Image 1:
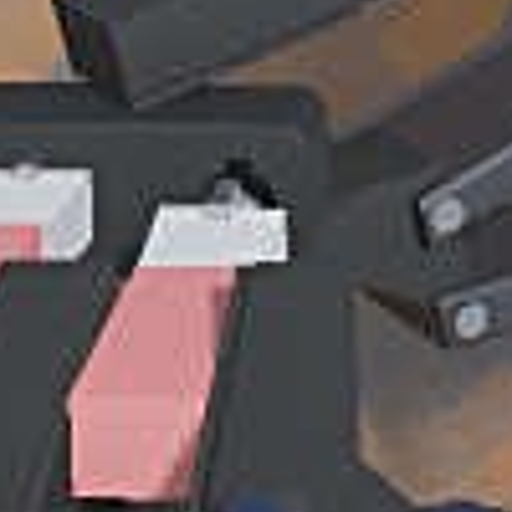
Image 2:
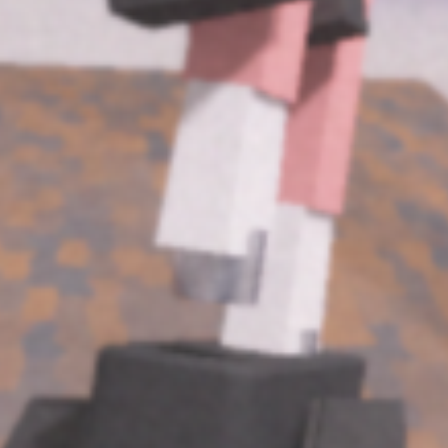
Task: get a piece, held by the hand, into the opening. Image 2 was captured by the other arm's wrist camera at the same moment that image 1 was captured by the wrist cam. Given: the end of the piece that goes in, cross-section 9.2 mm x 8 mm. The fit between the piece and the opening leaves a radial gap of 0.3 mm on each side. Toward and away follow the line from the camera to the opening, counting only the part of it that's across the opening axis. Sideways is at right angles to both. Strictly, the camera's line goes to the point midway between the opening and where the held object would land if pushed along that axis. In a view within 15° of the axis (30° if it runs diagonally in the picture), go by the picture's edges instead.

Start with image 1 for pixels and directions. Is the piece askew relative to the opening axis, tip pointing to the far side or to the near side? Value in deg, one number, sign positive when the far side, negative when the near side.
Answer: 0
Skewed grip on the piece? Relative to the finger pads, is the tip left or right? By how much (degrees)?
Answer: 0°
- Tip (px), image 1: [231, 225]
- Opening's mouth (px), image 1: [238, 206]
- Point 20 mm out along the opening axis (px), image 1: [209, 277]
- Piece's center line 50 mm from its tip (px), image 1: [139, 447]
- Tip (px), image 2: [207, 300]
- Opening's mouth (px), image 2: [199, 353]
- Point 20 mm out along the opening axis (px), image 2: [228, 165]
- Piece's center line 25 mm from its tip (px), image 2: [242, 67]
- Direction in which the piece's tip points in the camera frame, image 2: [-0.14, 0.99, -0.08]
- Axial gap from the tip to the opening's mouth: 5.6 mm
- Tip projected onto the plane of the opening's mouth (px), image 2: [198, 353]
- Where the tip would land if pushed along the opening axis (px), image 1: [238, 206]
